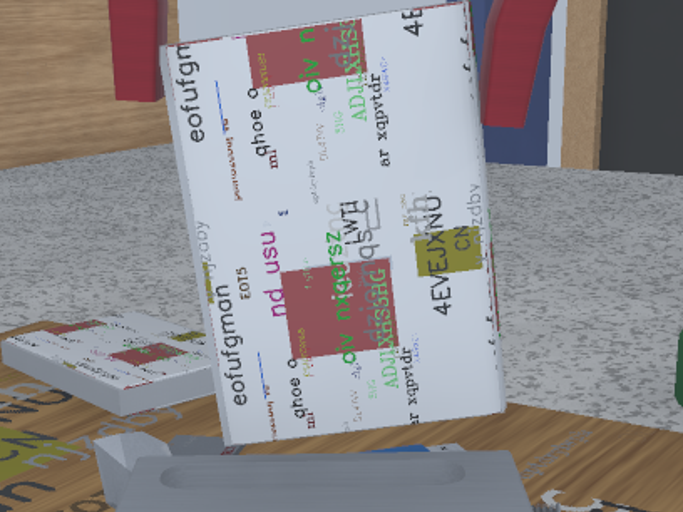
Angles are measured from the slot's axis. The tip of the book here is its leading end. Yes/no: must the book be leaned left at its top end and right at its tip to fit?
no
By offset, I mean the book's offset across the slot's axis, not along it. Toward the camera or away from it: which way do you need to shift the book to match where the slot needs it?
Toward
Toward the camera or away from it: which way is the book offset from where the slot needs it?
Away
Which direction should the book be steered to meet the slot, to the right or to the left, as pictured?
It should be steered to the left.
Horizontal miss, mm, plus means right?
13 mm
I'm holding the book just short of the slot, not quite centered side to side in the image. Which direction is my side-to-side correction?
Leftward.
